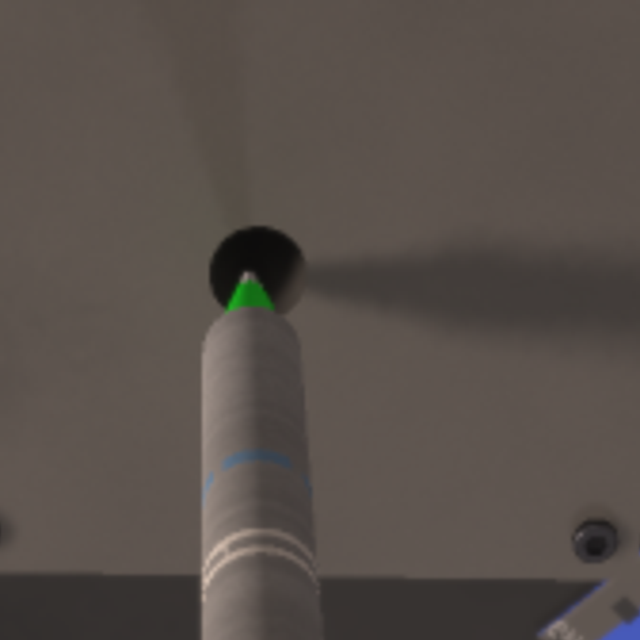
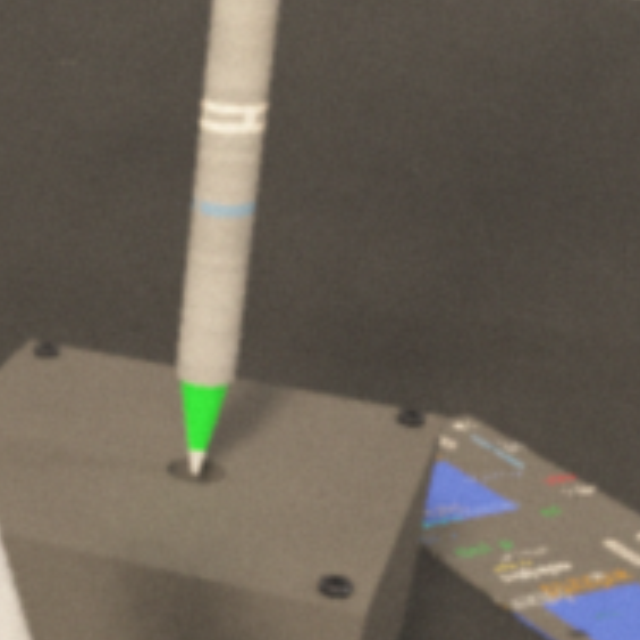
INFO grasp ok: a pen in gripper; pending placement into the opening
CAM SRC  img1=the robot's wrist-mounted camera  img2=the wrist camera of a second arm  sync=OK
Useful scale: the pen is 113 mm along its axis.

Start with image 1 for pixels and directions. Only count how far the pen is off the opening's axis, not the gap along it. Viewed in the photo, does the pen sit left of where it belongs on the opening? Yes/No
Yes
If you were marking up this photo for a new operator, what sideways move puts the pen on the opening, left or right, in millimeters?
Right, 0.9 mm
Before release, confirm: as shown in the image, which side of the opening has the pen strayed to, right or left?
Left
